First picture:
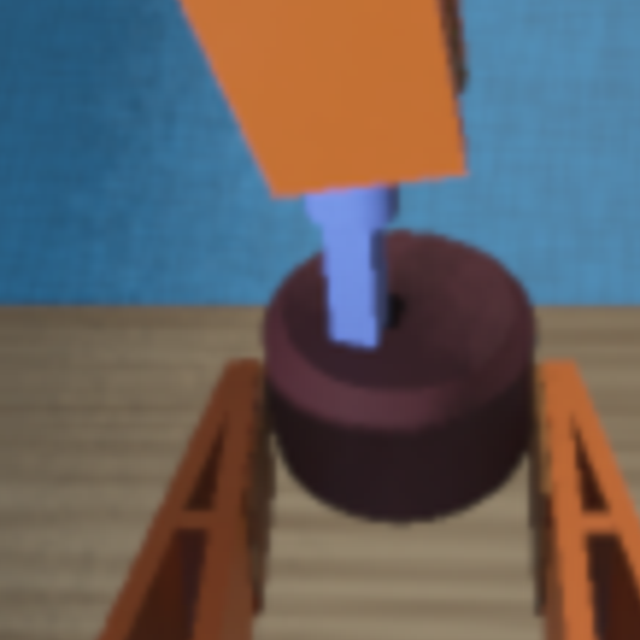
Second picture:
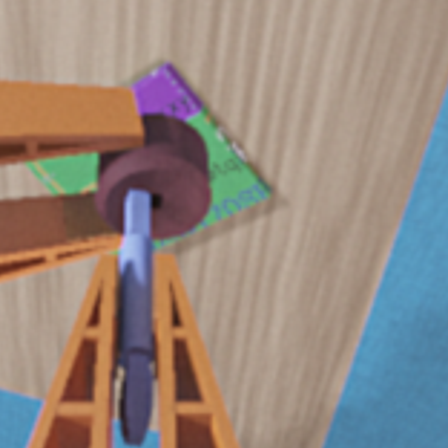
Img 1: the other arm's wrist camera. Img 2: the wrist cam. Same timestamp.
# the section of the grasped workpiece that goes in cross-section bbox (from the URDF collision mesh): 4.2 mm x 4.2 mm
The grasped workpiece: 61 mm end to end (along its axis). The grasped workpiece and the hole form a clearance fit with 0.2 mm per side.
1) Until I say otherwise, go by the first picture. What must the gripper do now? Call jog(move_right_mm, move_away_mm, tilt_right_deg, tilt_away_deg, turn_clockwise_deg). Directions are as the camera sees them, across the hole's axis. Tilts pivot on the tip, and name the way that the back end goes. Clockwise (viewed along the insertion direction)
jog(1.8, 3.0, 0, 0, -5)
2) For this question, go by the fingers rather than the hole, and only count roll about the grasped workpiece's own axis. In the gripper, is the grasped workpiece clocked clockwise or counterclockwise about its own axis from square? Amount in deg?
Can't tell exactly from this view: probably between 38° clockwise and 2° clockwise. I'd look again from closer, or from another side.
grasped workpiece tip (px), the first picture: (361, 328)
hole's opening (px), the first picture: (379, 309)
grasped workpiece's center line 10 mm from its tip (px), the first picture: (355, 248)
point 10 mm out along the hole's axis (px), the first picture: (374, 229)
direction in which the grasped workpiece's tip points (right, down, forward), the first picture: [0.02, 0.65, 0.76]
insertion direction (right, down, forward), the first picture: [0.02, 0.65, 0.76]
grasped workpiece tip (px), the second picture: (137, 198)
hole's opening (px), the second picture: (152, 201)
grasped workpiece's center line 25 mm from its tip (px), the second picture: (136, 284)
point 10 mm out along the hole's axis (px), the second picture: (152, 233)
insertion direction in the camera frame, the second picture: [0.00, -0.76, 0.65]
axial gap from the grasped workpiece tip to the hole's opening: 0.6 mm
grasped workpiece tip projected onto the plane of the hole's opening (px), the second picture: (137, 196)
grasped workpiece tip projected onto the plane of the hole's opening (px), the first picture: (361, 333)
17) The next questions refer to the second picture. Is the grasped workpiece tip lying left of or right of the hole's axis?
left
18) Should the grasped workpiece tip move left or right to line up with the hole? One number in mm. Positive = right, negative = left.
3.2
